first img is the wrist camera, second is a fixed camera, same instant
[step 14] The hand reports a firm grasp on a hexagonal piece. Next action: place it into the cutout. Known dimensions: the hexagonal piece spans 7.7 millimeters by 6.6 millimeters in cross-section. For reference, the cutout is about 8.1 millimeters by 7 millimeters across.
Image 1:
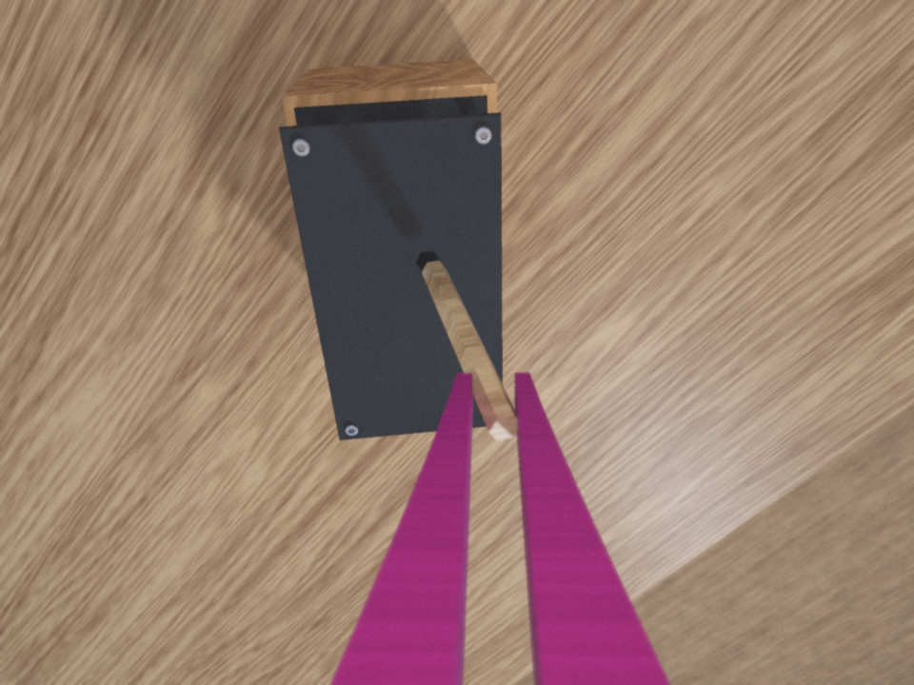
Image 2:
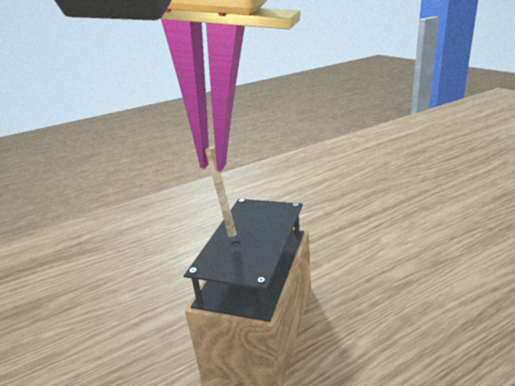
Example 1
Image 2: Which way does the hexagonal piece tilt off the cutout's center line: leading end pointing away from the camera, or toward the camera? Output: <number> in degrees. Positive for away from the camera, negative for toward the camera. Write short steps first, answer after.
Leading end at [232, 234]
50 mm back along its center line: [216, 175]
If it were straight, that would be at [223, 177]
The difference has a component of 4.5 px away from the camera
At about 0.57 px/mm, that's 4.5 / 0.57 = 7.9 mm
Its back end leans asin(7.9 / 50) = 9° that way, so its leading end points toward the camera
Answer: -9
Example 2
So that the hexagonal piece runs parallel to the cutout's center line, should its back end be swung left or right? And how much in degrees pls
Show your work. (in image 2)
Leading end at [232, 234]
50 mm back along its center line: [216, 175]
If it were straight, that would be at [223, 177]
The difference has a component of 6.9 px left
At about 1.37 px/mm, that's 6.9 / 1.37 = 5.0 mm
Its back end leans asin(5.0 / 50) = 6° that way, so its leading end points right
Answer: right, 6 degrees
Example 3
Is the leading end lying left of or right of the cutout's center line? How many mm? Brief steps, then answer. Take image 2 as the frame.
Leading end at [232, 234], cutout at [235, 243]
Gap along the axis ≈ 9.0 mm
Pushed straight in, it lands at [233, 244]
Its miss has a component of 2.0 px left
Scale that way ≈ 1.26 px/mm
Offset = 2.0 / 1.26 = 1.6 mm
Answer: left, 1.6 mm
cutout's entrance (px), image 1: [428, 261]
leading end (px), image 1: [433, 270]
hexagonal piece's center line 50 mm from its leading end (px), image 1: [479, 369]
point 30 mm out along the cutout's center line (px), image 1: [433, 304]
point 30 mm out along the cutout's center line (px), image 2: [231, 211]
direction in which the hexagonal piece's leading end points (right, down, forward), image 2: [0.21, 0.92, 0.33]
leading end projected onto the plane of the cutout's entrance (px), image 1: [432, 259]
